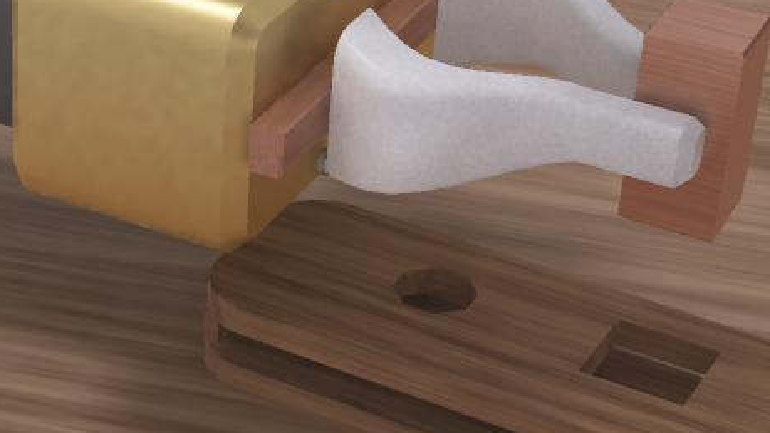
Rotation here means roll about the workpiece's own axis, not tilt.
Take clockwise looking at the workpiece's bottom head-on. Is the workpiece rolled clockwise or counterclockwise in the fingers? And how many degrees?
0°
